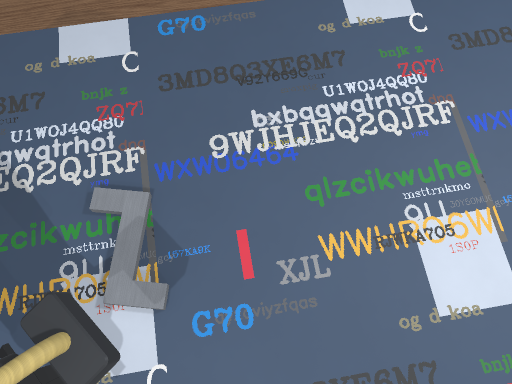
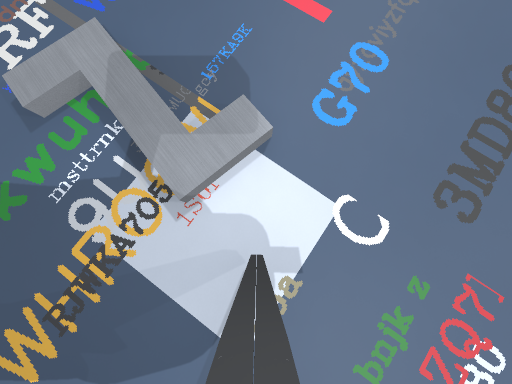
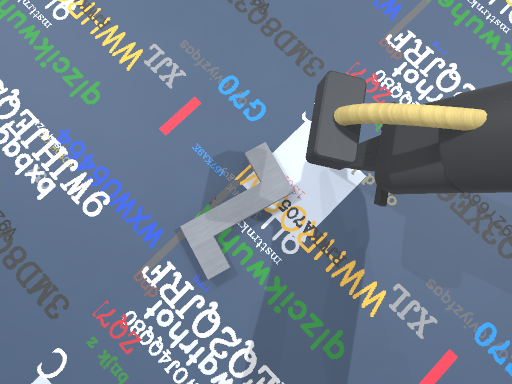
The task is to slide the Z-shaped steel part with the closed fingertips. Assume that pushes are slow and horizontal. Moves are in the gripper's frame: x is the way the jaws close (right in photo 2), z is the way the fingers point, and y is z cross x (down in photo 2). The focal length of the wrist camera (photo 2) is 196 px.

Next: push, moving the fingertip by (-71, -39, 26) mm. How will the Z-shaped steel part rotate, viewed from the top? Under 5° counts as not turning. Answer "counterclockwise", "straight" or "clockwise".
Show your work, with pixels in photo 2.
The push goes from (256, 259) to (122, 160).
In photo 2, it goes mostly left.
The center of mass is at (139, 106).
The push's line passes below the center of mass.
Pushing left, below the center of mass, turns it clockwise.
Answer: clockwise
